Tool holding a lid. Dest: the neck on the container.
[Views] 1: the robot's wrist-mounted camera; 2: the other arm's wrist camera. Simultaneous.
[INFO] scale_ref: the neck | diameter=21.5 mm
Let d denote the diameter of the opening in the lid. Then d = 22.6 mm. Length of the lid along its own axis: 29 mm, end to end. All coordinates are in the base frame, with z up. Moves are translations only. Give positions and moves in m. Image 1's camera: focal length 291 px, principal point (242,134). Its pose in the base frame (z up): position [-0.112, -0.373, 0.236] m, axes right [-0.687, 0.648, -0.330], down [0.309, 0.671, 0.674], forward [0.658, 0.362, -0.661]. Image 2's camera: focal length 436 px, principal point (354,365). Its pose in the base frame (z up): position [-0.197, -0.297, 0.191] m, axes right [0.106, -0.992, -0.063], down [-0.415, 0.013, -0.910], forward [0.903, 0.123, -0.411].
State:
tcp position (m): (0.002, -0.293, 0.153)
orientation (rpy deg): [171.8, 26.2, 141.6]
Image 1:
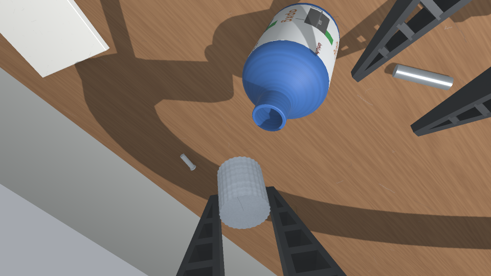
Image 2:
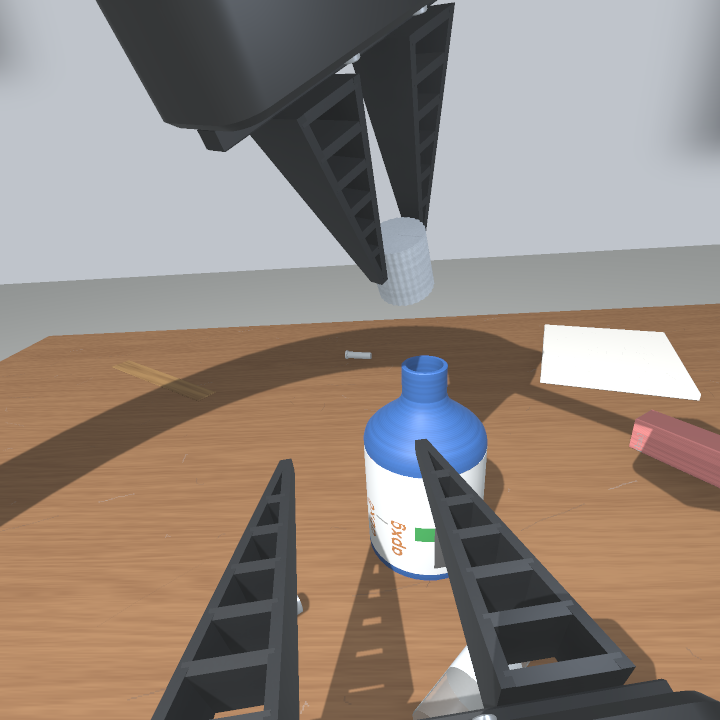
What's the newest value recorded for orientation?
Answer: [171.8, 26.2, 141.6]

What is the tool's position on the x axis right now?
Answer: 0.002 m

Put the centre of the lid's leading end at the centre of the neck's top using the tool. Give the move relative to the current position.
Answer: (-0.018, -0.008, -0.033)
